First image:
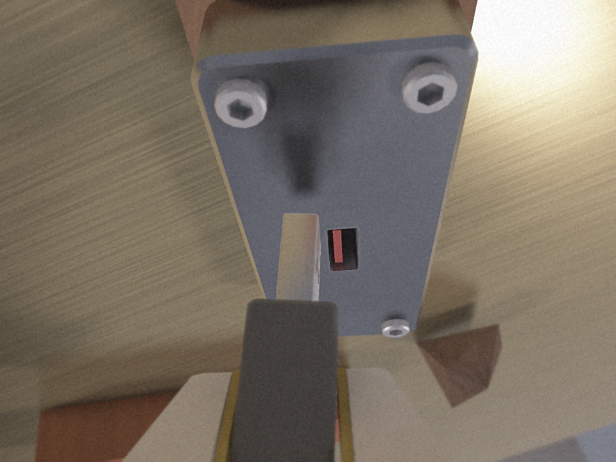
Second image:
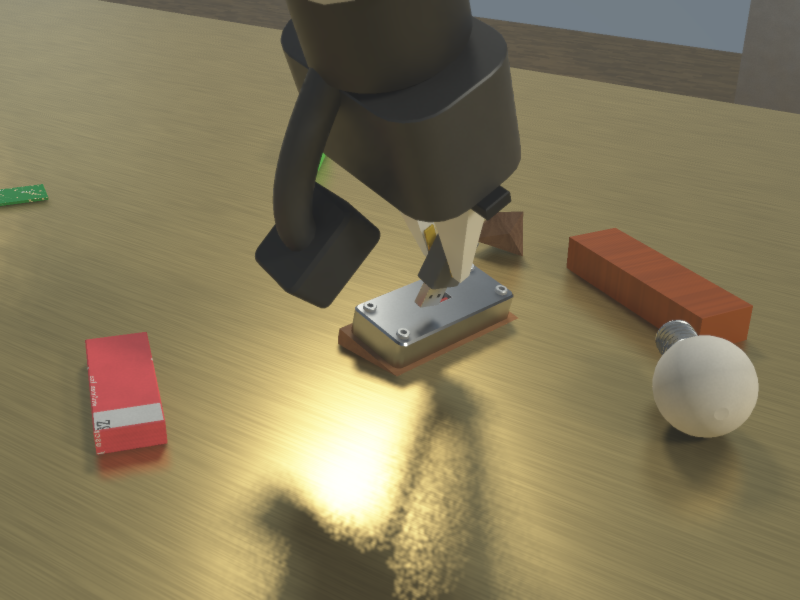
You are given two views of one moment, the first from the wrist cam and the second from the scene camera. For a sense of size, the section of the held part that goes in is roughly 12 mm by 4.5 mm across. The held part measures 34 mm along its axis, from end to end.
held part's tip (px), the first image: (303, 231)
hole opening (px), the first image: (343, 250)
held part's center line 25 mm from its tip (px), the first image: (291, 426)
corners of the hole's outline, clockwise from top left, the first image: (326, 229), (358, 227), (358, 269), (330, 271)
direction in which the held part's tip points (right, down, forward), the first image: [0.06, -0.92, 0.40]
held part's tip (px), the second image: (426, 303)
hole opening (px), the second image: (438, 298)
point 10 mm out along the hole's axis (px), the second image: (442, 280)
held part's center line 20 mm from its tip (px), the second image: (444, 266)
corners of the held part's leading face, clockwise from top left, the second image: (413, 301), (432, 299), (438, 305), (420, 308)
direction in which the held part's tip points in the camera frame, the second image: [-0.38, 0.80, 0.47]
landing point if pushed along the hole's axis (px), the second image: (423, 315)
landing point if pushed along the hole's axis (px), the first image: (303, 195)
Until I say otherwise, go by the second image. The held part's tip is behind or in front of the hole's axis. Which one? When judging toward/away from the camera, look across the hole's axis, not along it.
in front
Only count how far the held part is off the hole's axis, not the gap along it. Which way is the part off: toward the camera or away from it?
Toward the camera, 15.1 mm.
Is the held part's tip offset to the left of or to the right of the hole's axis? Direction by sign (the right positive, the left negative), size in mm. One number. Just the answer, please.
-4.9
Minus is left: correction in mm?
4.9 mm
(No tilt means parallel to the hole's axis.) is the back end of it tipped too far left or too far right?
right
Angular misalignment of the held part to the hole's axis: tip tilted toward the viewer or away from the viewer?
toward
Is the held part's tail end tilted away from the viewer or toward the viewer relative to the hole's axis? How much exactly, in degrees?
away, 7°
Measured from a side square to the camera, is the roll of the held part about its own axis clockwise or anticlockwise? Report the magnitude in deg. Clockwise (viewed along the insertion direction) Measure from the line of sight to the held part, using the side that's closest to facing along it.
clockwise, 33°
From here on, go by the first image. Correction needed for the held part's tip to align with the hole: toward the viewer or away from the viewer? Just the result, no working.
away
